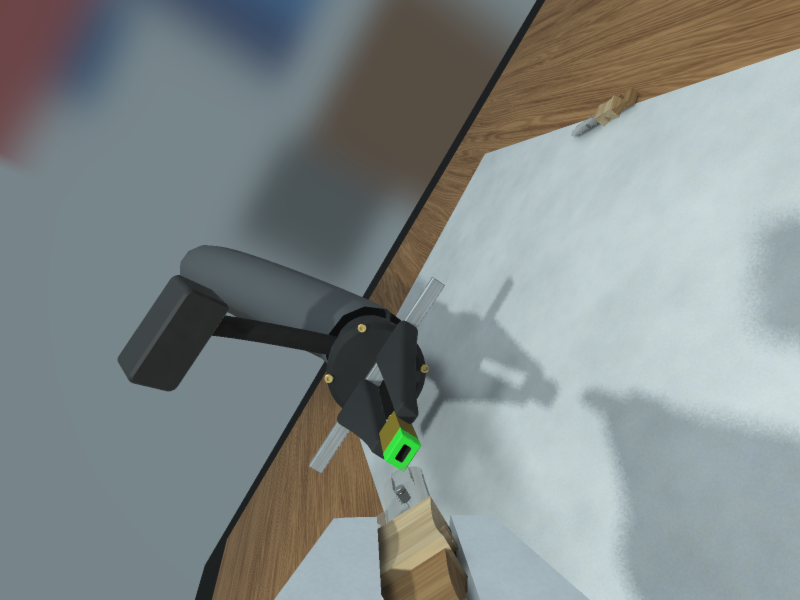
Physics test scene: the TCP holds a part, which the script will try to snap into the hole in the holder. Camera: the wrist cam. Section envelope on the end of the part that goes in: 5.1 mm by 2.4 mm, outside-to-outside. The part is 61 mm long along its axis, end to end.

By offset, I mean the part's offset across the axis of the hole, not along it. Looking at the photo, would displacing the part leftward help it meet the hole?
No
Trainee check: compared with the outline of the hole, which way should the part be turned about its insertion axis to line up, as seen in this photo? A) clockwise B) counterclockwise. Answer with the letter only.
B
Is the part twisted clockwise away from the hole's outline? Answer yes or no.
Yes
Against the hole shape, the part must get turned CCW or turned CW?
CCW
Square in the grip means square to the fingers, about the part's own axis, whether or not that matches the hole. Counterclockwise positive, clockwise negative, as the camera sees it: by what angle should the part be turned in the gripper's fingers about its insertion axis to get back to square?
-32°
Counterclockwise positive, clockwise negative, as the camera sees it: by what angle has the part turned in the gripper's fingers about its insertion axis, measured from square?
32°
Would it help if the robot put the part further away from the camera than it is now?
Yes
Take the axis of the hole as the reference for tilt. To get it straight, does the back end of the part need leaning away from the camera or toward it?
Away from the camera
